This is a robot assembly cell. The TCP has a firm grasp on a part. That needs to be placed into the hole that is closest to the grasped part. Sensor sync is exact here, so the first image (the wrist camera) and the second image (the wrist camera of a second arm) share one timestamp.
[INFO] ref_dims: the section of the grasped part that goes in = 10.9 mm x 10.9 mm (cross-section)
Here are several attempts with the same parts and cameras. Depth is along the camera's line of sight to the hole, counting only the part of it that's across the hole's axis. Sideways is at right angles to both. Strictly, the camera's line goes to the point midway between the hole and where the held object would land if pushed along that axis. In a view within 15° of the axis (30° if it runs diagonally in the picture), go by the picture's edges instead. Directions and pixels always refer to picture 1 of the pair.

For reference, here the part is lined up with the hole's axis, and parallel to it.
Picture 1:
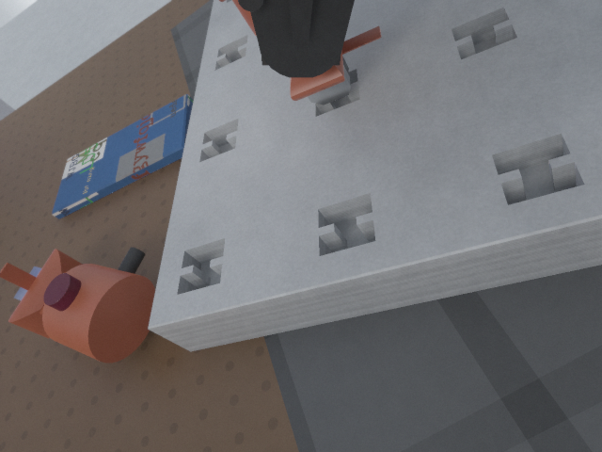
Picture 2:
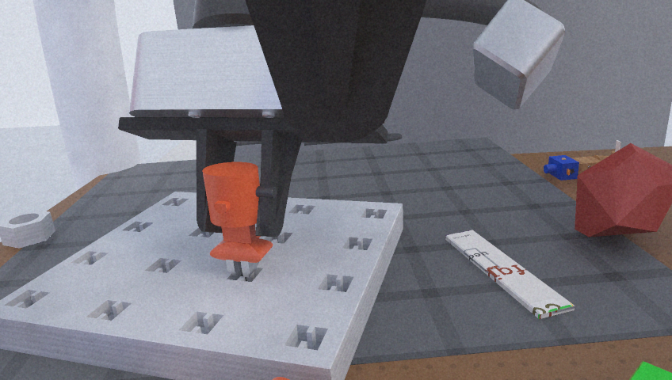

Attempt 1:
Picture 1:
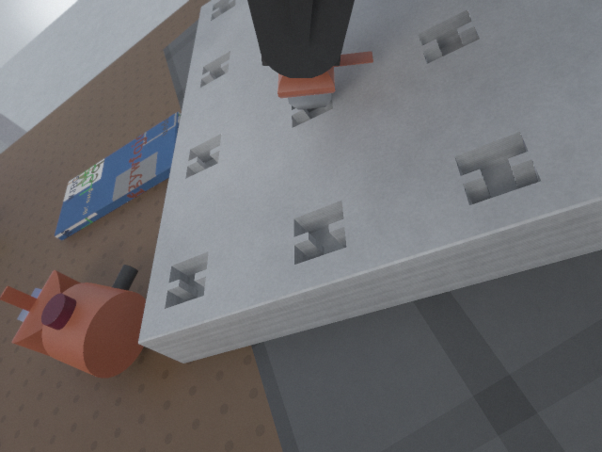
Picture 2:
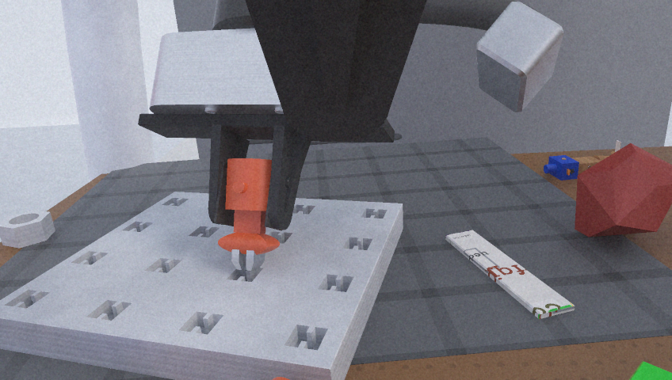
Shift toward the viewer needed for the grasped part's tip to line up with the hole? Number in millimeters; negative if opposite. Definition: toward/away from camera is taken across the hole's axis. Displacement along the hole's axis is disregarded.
-1.4
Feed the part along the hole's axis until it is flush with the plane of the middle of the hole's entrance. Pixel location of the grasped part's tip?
[314, 104]

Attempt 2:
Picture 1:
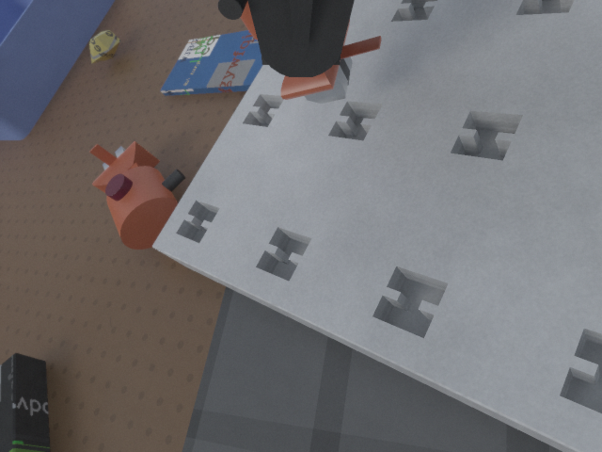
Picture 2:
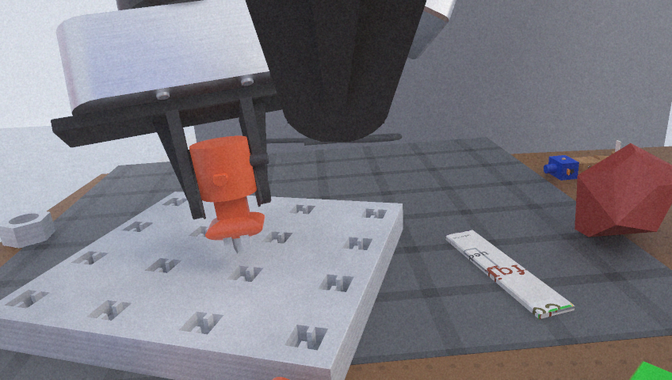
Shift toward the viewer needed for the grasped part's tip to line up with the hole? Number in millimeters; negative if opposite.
+0.3
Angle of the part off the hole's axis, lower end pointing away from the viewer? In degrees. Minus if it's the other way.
-2
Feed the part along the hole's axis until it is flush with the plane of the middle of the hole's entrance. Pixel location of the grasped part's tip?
[354, 119]

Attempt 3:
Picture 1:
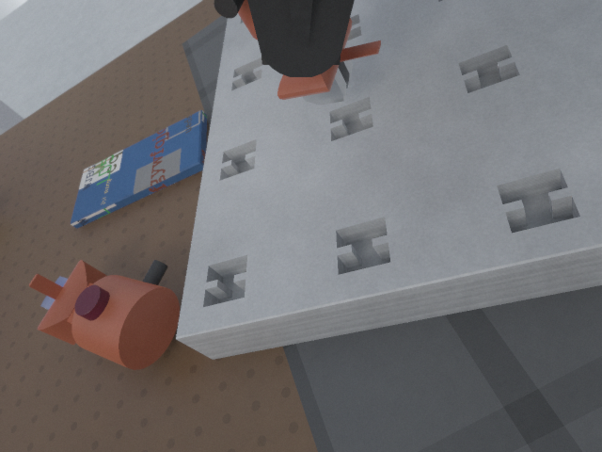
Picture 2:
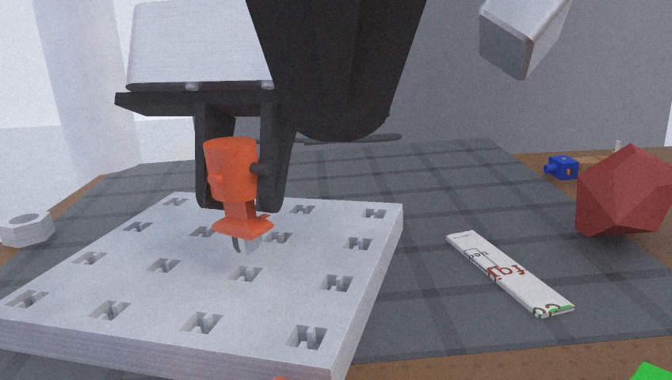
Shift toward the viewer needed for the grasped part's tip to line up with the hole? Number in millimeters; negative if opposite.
-2.1
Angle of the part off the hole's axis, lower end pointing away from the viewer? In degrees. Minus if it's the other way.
-1
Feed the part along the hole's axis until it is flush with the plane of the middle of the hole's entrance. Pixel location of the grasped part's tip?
[351, 124]

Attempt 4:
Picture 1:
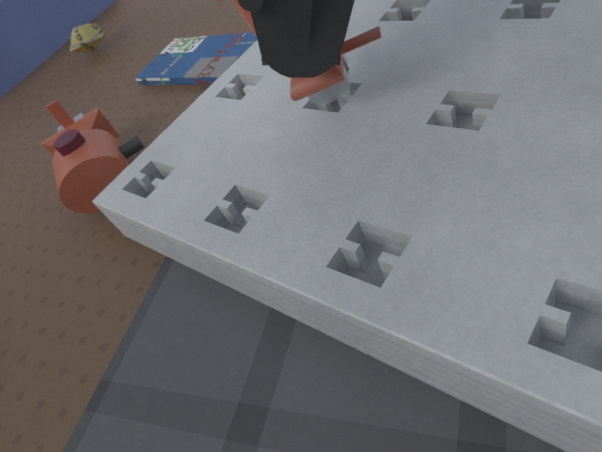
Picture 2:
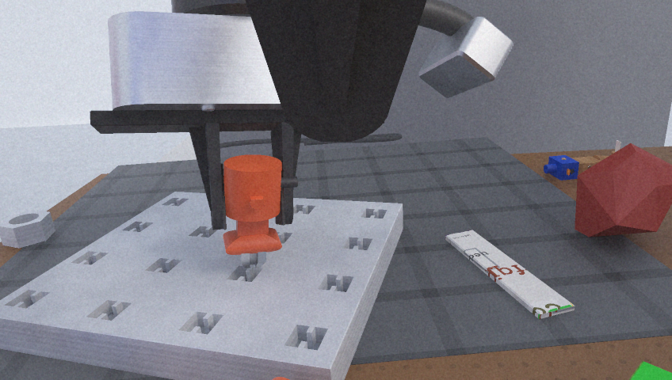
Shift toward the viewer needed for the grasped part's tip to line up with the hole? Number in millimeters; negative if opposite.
-4.0
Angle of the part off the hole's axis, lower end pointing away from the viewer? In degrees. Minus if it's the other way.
+5
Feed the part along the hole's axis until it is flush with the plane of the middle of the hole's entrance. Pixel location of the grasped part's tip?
[339, 101]

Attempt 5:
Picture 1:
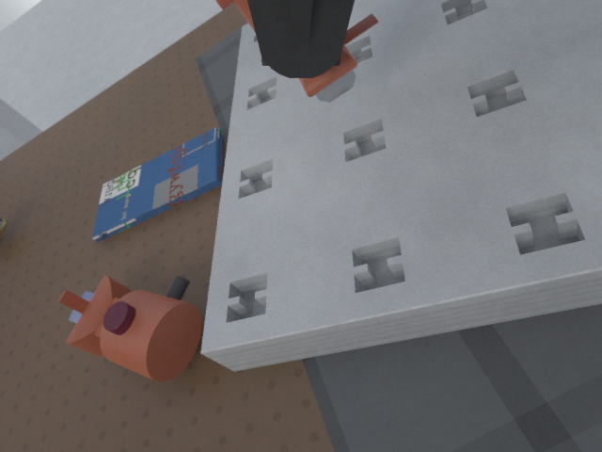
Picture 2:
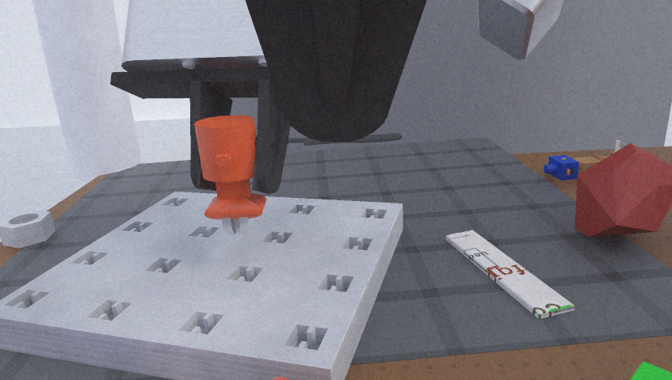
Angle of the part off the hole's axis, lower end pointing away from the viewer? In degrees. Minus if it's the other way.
+1
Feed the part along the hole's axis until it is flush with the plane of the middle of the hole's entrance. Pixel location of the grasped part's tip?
[365, 139]
